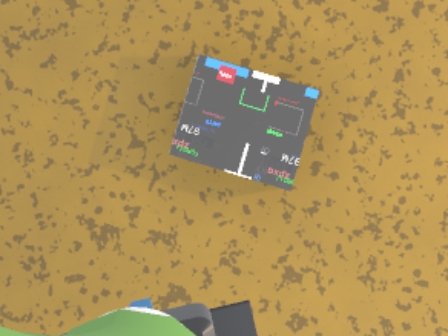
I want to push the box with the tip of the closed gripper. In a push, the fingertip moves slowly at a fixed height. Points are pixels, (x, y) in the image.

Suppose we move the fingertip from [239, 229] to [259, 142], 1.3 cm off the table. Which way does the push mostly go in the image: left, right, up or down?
up

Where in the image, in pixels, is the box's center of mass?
[242, 121]

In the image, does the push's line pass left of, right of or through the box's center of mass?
Right of it

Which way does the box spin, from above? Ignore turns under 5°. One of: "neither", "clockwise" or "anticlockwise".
anticlockwise
